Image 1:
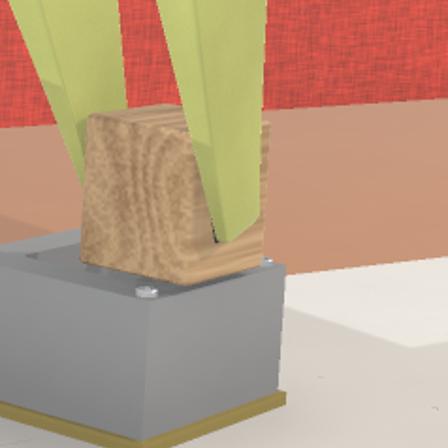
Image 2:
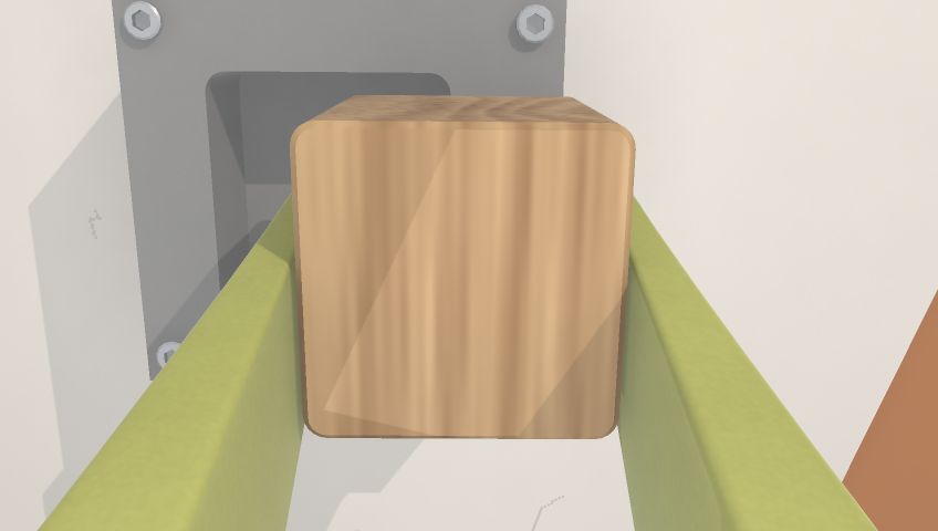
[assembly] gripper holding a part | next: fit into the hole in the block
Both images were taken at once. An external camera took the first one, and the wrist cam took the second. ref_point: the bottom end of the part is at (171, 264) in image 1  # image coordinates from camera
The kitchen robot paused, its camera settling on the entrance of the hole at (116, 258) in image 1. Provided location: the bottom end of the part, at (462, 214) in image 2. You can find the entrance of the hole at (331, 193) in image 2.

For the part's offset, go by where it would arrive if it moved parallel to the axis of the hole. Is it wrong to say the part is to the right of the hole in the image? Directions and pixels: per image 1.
No
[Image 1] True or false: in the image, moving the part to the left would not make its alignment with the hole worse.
True
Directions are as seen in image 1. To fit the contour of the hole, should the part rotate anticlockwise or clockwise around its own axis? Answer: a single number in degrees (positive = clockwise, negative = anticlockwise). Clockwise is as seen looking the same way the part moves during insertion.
0
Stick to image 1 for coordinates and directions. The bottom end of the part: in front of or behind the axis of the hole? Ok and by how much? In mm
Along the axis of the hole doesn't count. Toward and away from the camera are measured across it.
16.9 mm in front
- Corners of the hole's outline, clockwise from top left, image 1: (19, 255), (105, 237), (211, 260), (128, 280)
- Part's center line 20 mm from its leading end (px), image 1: (174, 201)
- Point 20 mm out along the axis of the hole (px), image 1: (119, 196)
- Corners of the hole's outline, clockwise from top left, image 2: (203, 70), (450, 73), (450, 307), (221, 306)
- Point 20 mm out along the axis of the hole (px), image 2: (312, 216)
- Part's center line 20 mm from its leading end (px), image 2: (462, 241)
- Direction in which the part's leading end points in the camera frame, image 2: [-0.01, -0.27, 0.96]
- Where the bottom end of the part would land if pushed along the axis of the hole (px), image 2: (462, 211)
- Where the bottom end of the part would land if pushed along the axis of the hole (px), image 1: (170, 273)
